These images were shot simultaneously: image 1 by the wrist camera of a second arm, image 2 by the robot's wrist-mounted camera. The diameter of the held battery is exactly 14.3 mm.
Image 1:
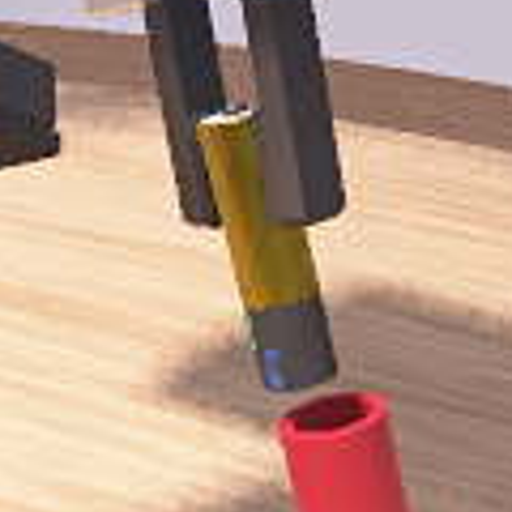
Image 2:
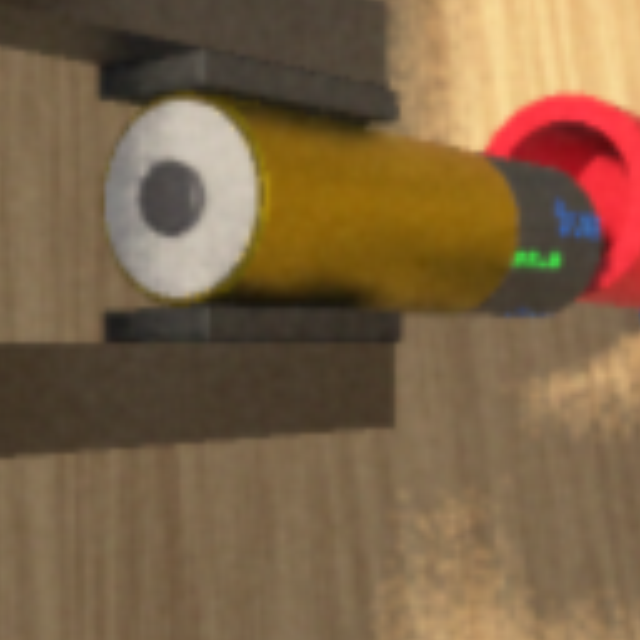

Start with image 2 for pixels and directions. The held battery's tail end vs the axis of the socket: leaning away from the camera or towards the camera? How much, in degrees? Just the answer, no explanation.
away, 1°
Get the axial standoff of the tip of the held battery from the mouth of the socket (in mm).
7.0 mm
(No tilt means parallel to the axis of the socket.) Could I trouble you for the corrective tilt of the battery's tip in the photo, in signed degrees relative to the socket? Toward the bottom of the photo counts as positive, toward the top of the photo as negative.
+2°
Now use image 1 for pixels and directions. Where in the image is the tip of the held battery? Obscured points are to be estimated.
[301, 378]
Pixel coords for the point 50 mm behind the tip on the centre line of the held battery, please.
[235, 113]
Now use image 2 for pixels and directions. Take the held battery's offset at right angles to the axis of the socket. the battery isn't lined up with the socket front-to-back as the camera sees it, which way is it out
forward, toward the camera
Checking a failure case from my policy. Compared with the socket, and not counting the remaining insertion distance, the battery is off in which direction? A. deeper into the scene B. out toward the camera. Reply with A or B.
B
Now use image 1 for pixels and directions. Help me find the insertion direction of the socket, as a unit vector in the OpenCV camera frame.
[0.24, 0.86, 0.45]
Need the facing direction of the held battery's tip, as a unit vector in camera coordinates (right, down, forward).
[0.24, 0.88, 0.42]
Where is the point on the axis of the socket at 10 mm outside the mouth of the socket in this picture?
[319, 365]
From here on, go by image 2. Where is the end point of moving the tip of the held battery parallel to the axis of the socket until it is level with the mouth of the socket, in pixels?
[568, 247]
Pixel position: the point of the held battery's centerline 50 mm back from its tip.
[178, 198]
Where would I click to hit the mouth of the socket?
[562, 196]
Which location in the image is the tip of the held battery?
[536, 241]
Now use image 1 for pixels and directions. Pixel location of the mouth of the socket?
[331, 415]
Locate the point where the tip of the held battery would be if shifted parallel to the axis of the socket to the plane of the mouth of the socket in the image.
[309, 413]
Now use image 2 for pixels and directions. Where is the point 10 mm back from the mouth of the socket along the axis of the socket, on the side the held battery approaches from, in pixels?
[515, 184]
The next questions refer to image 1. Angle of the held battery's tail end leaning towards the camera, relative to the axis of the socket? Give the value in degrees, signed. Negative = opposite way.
-2
